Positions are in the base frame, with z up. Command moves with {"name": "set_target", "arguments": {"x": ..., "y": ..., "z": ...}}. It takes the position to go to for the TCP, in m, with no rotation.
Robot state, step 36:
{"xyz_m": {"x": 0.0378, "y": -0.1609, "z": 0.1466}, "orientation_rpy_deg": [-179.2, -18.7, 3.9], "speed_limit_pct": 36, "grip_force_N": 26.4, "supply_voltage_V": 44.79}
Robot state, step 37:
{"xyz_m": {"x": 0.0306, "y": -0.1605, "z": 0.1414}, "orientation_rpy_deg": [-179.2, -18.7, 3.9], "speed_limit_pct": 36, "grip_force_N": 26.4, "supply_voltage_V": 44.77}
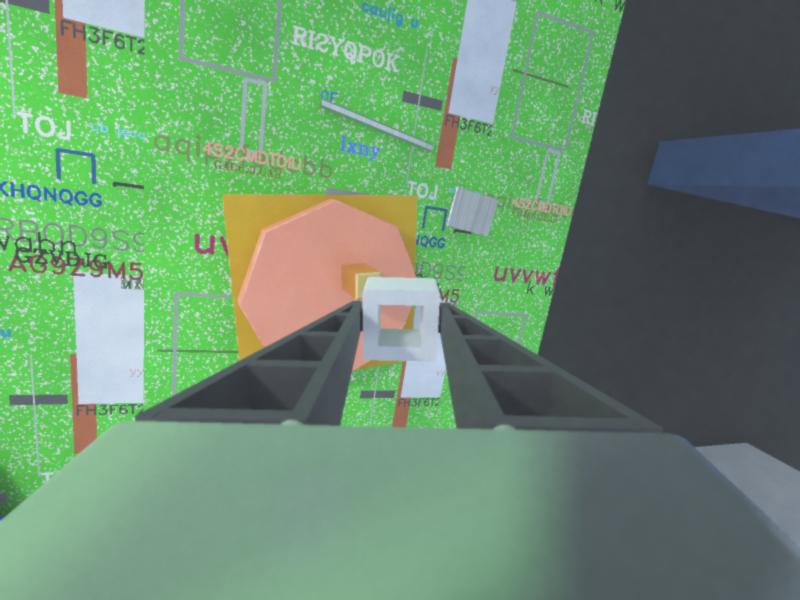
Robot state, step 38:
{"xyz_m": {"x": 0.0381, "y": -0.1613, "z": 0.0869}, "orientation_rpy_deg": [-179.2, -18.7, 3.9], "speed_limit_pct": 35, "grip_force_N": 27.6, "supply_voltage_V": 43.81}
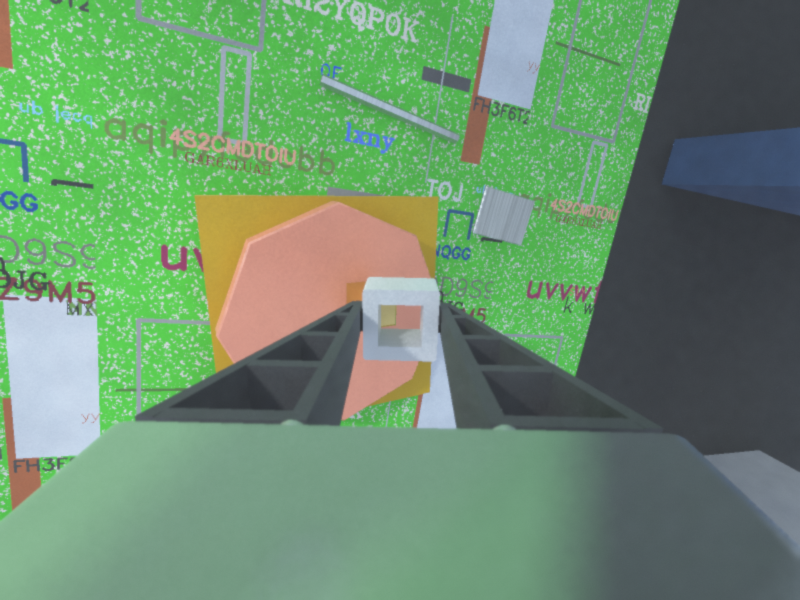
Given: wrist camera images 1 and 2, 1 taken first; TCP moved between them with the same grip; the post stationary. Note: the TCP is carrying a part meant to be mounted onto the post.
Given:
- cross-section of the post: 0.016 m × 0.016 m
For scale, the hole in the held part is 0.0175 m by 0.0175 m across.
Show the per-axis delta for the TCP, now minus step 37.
{"x": 0.0075, "y": -0.0008, "z": -0.0545}
